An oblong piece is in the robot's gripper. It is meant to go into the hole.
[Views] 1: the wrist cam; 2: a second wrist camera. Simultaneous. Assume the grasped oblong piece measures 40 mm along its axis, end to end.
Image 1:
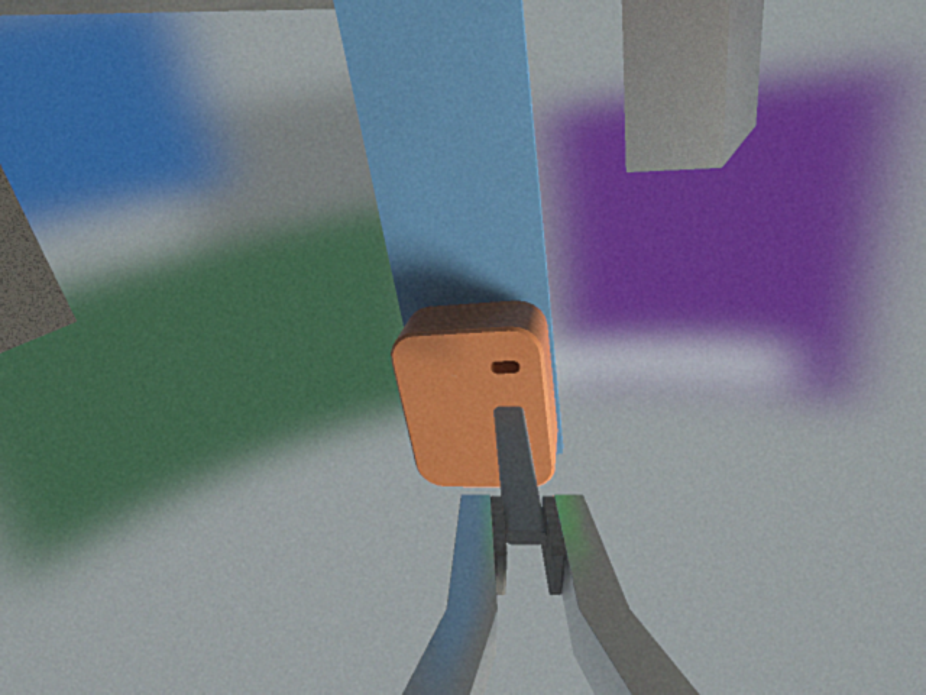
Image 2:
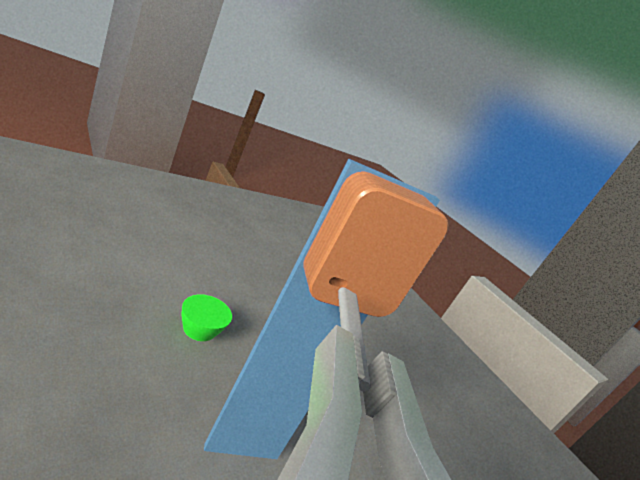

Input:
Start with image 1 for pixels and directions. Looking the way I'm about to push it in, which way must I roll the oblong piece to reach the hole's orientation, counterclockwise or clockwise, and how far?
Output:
Counterclockwise, 9°.

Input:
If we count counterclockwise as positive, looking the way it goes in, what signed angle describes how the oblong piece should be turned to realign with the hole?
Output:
9°

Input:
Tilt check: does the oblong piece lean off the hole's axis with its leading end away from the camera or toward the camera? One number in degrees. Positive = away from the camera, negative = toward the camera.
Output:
4

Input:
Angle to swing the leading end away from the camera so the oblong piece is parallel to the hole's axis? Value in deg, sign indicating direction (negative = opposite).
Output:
-4

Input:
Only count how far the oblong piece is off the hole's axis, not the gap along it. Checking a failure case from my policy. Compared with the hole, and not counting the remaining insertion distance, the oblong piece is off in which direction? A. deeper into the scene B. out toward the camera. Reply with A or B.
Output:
A

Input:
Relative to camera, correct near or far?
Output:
Near

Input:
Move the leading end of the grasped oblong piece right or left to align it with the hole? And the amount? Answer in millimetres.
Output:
3.1 mm left

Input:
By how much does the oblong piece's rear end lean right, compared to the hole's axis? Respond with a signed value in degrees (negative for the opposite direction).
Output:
10
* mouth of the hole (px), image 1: (505, 367)
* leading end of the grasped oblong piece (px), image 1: (508, 411)
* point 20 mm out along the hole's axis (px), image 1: (494, 411)
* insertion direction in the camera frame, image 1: [0.18, -0.46, 0.87]
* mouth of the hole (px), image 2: (338, 282)
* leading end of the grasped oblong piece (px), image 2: (347, 294)
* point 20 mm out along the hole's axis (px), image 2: (351, 317)
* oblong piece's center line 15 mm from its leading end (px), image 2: (350, 321)
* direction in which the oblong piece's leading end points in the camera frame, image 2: [0.00, -0.43, 0.90]
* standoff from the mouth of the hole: 13.5 mm
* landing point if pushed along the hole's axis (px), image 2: (339, 272)
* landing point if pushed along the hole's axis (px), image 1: (514, 381)
